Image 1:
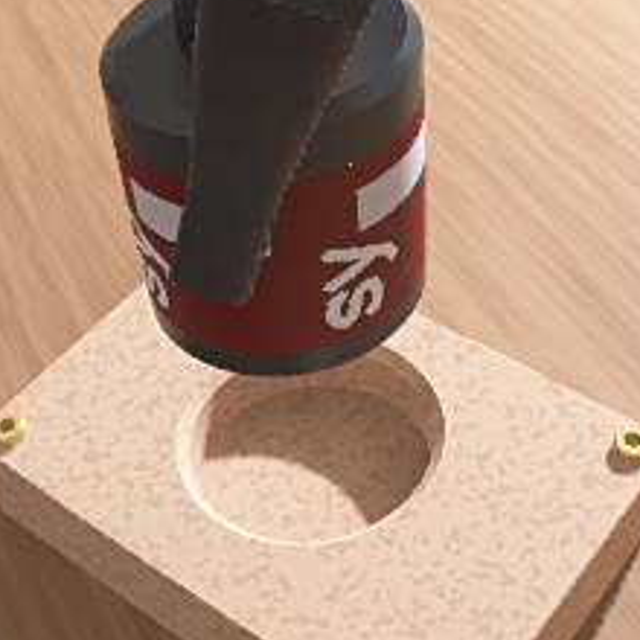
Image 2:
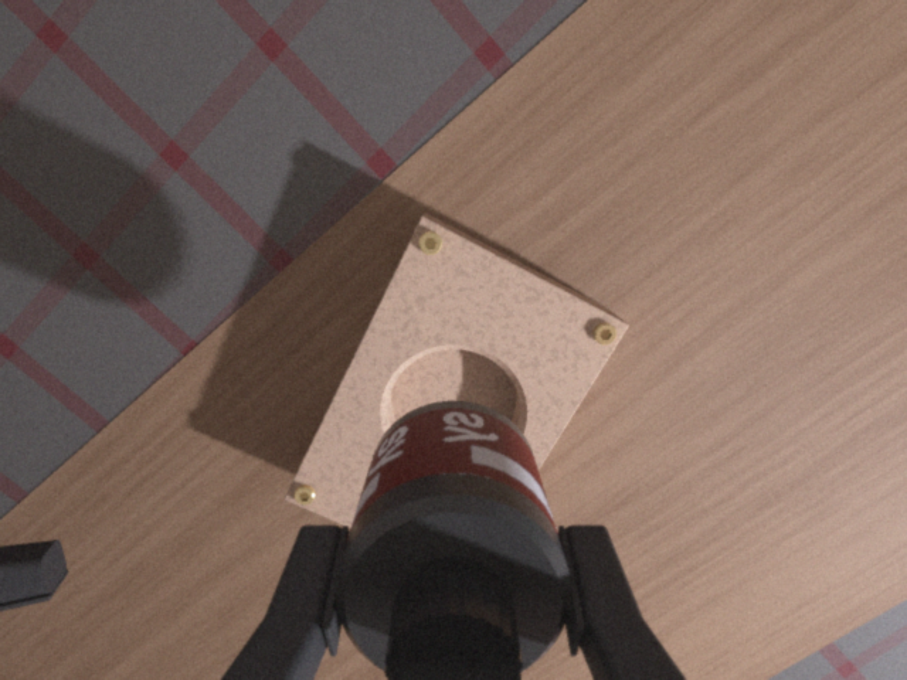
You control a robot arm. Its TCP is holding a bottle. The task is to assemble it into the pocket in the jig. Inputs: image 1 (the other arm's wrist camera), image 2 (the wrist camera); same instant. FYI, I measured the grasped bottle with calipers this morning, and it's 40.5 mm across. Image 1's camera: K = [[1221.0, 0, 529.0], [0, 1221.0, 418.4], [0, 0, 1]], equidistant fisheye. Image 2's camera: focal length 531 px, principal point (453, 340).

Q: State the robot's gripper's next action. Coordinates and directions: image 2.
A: It's lined up and straight, so push it straight in.
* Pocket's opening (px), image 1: (309, 431)
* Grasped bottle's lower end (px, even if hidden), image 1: (288, 281)
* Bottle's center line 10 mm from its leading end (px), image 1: (282, 230)
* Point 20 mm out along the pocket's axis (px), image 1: (297, 350)
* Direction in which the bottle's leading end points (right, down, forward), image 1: [-0.05, 0.63, 0.77]
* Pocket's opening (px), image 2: (453, 415)
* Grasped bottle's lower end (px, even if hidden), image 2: (453, 473)
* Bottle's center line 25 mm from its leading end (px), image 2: (453, 537)
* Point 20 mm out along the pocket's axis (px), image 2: (454, 445)
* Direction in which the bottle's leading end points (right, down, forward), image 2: [0.00, -0.27, 0.96]
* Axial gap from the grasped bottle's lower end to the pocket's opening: 35 mm
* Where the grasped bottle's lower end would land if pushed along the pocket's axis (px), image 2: (453, 415)
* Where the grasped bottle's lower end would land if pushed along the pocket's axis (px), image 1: (309, 432)
